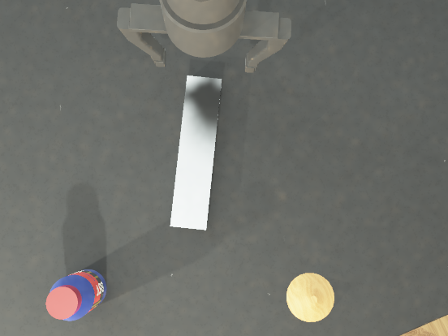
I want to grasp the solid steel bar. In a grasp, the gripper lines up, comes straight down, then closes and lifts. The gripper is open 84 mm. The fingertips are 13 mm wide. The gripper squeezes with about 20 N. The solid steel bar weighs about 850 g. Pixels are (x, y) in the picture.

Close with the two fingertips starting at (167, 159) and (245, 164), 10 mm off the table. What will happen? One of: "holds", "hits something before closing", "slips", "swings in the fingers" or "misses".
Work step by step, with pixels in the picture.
Way in: clear.
The fingers overlap it by 8 mm from their tips.
Width at the pads: 38 mm
Once gripped, the pads press on it head-on.
Weight: about 850 g
Center of mass: (196, 152), 9 mm horizontally from the middle of where it's gripped
The pads can hold that.
Answer: holds
